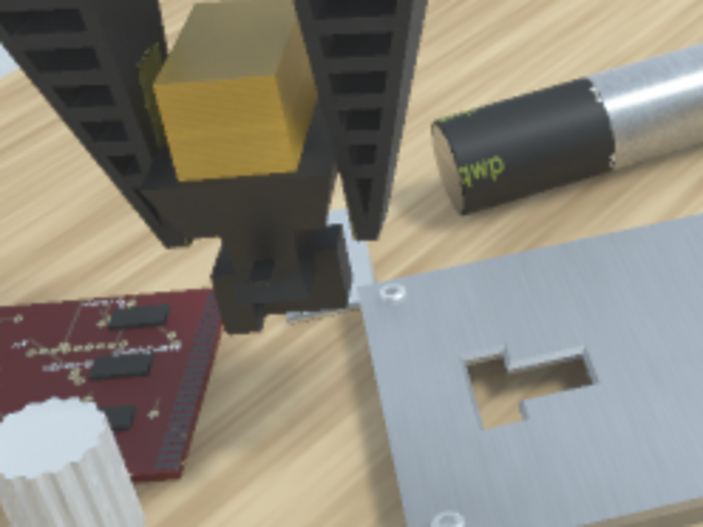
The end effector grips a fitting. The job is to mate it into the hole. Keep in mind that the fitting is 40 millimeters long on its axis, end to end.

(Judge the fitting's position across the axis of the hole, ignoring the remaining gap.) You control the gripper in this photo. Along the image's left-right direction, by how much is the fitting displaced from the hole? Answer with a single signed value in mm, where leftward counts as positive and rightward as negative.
+32 mm
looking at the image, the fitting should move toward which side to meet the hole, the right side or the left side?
the right side
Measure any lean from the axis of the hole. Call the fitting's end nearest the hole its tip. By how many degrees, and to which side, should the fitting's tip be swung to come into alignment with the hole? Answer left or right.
2 degrees, right
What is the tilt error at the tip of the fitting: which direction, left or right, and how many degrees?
Left, 2°
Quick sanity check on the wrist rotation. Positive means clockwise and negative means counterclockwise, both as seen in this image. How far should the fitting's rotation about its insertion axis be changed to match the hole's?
-12°
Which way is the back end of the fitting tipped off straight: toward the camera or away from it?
The back end is tipped away from the camera.
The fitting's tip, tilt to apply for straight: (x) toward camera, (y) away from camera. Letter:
y
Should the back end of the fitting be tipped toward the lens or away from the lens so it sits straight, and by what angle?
Toward the lens, 4°
